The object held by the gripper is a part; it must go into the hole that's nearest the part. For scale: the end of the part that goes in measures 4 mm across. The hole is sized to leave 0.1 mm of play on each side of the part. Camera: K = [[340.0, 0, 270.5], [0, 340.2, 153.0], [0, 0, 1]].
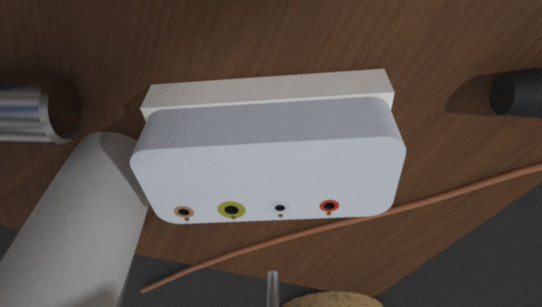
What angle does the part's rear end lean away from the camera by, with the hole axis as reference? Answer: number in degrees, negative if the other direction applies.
-4

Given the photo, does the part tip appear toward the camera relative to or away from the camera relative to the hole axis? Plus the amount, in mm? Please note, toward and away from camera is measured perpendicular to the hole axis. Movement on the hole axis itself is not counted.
Away, 1 mm

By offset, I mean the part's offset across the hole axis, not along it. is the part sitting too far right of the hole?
no
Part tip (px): (272, 272)
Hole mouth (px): (279, 207)
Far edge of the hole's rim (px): (279, 211)
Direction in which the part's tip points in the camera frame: [0.00, -0.65, 0.76]
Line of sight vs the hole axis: 53°
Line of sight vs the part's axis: 59°
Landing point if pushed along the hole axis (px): (273, 209)
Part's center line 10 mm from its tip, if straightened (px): (272, 301)
